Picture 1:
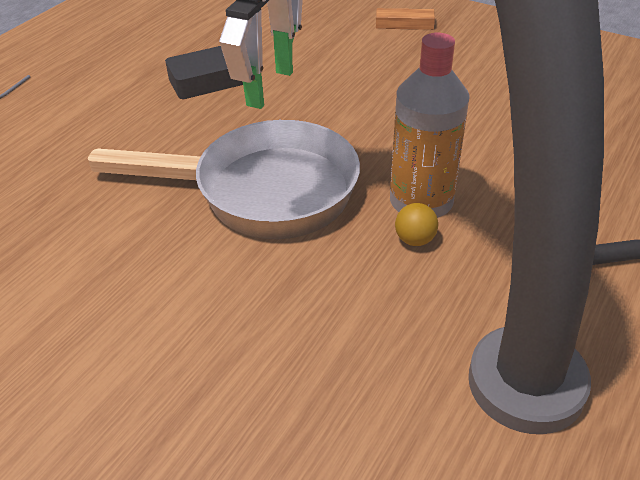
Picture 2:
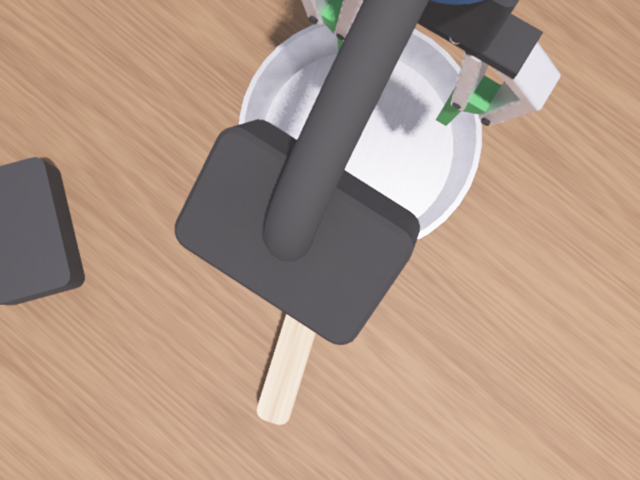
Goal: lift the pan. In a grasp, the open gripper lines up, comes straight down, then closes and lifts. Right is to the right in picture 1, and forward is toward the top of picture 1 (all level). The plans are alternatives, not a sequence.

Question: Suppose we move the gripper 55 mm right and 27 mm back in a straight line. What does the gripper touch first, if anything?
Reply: Nothing

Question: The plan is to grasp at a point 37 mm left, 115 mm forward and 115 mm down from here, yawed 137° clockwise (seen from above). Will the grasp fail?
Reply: Yes.

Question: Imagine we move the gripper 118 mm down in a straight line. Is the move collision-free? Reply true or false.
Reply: true

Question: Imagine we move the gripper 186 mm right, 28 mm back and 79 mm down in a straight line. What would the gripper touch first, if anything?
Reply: The bottle
